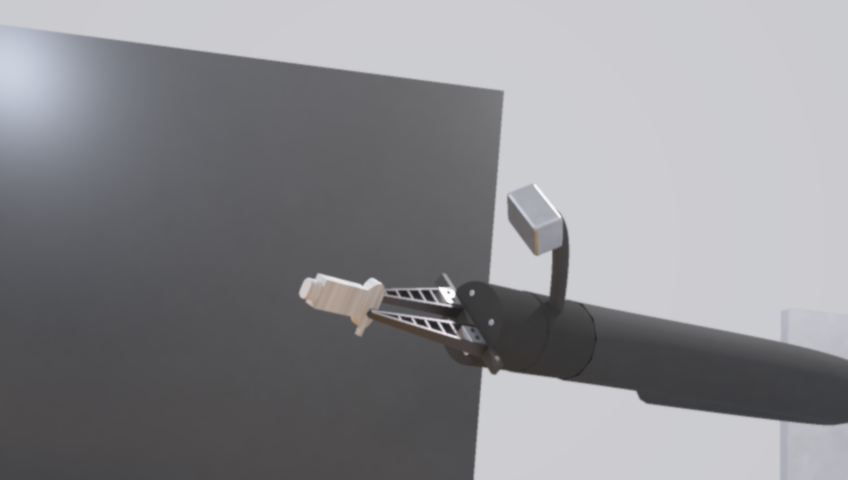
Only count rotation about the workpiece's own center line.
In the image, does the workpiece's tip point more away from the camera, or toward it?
Toward
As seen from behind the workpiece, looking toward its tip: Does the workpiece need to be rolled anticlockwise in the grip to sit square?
Yes
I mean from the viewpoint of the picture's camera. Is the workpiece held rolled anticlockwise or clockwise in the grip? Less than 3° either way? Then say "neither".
Anticlockwise
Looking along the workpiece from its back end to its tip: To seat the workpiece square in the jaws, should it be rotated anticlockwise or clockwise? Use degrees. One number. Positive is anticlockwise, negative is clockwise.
22.1
